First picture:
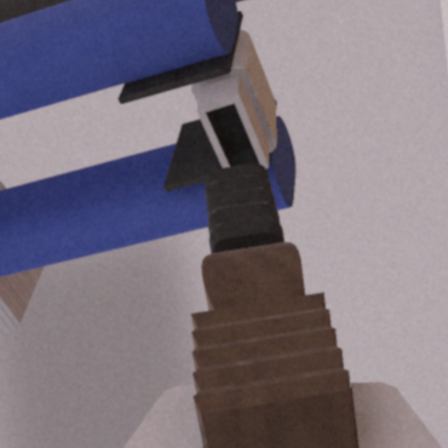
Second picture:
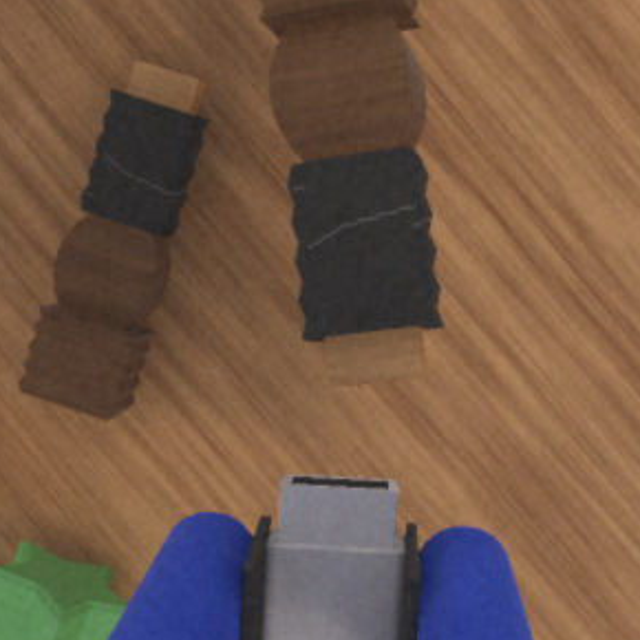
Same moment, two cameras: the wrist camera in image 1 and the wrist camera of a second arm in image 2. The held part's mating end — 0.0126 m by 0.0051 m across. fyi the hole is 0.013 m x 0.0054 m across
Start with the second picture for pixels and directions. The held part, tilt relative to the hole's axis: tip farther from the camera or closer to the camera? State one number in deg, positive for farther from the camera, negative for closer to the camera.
-9
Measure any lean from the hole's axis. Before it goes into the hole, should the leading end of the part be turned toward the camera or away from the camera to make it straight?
away
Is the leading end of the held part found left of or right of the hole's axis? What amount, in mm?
4.4 mm right
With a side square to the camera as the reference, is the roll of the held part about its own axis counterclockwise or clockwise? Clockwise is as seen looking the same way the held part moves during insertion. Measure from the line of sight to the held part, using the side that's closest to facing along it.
clockwise
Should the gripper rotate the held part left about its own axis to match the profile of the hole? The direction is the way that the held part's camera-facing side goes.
no
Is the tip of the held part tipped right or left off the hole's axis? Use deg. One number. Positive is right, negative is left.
9
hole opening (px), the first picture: [233, 138]
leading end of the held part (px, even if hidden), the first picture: [240, 203]
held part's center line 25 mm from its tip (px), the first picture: [252, 274]
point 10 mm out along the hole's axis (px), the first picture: [231, 169]
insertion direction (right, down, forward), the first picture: [-0.02, -0.63, 0.78]
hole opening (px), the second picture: [340, 482]
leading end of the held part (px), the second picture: [378, 381]
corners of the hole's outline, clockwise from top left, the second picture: [293, 476], [388, 481], [388, 489], [290, 484]
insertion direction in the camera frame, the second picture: [-0.06, 1.00, 0.07]
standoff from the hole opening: 13.9 mm
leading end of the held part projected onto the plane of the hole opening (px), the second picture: [373, 484]
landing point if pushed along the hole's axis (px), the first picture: [242, 159]
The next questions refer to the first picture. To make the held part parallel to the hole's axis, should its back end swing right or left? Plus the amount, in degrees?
5° left
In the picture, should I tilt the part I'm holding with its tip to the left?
No
